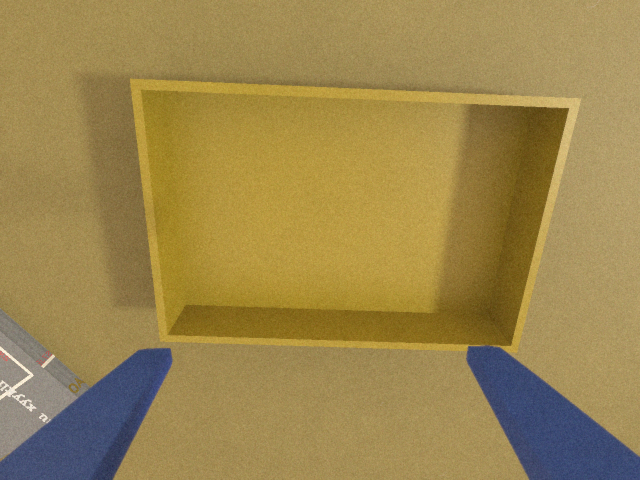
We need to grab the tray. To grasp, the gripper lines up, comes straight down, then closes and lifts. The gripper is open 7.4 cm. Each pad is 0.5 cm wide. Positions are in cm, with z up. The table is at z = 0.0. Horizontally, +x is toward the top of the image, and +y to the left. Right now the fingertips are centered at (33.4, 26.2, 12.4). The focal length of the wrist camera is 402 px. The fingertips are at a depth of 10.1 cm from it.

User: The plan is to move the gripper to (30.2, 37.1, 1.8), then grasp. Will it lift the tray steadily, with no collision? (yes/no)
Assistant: yes
